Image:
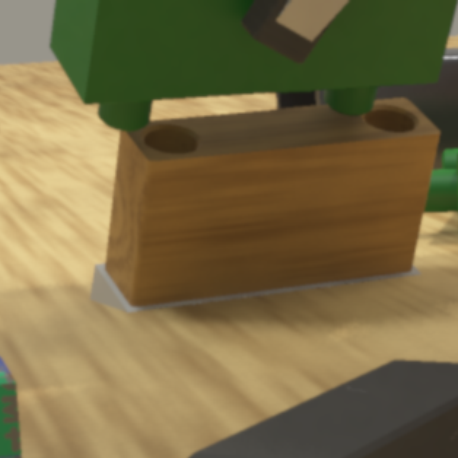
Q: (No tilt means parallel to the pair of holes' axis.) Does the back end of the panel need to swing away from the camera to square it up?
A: Yes
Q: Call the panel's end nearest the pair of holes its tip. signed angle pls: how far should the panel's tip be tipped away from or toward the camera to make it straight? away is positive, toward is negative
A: -4°
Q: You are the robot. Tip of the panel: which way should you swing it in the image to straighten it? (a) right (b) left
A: a
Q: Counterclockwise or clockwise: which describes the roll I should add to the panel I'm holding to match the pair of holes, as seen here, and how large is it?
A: Counterclockwise, 2°.
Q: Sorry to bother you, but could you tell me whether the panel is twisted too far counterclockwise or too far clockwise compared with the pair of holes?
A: Clockwise
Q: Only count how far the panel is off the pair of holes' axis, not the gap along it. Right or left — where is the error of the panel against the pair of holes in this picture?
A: Left
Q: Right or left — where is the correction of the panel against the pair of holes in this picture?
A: Right
